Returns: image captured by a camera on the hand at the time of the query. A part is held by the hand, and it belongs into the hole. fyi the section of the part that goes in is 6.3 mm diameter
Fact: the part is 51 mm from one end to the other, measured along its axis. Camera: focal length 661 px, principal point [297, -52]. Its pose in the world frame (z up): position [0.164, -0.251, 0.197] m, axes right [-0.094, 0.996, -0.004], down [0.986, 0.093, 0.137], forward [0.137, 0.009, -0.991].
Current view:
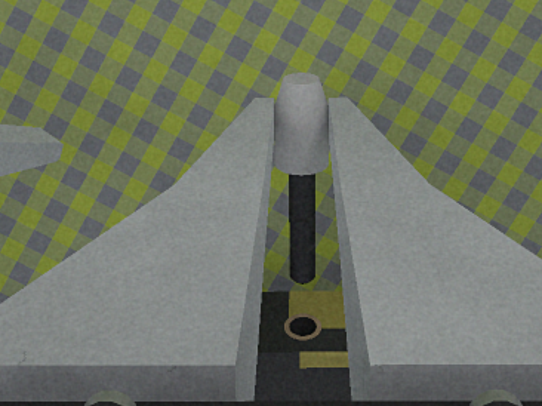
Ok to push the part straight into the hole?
Yes. It's lined up and straight, so guide it straight in.
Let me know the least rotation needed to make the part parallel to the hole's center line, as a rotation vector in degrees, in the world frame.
[0, 0, 0]
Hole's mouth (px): [302, 326]
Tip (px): [302, 278]
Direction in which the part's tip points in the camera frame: [0.01, 0.99, 0.14]
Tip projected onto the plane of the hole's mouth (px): [302, 326]
